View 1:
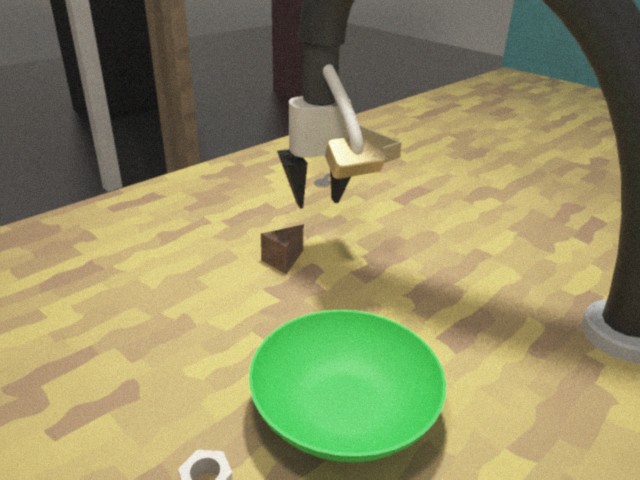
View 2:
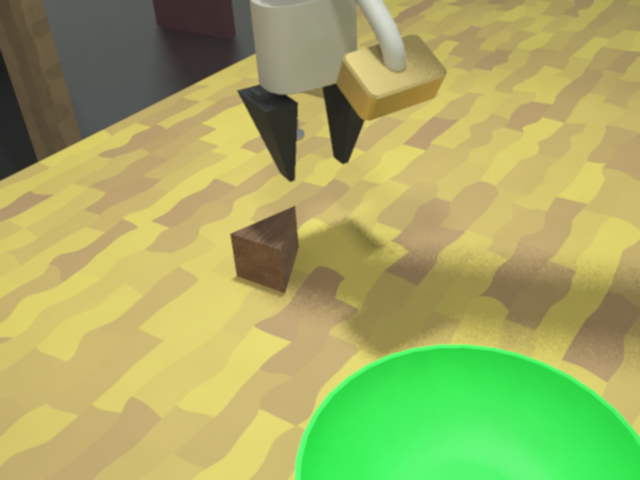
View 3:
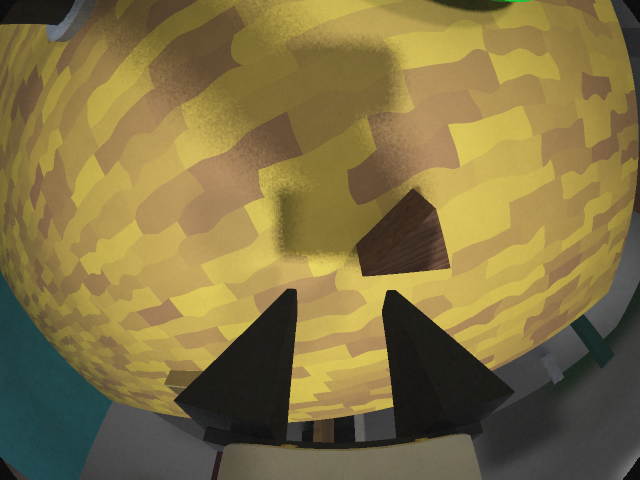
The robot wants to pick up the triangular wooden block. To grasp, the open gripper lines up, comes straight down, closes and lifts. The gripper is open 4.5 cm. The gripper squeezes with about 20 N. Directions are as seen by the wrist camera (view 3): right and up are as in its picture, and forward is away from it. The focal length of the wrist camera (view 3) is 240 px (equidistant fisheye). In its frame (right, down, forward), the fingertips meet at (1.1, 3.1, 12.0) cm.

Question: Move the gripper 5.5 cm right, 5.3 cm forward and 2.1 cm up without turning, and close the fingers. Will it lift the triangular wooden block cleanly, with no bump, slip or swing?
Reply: No
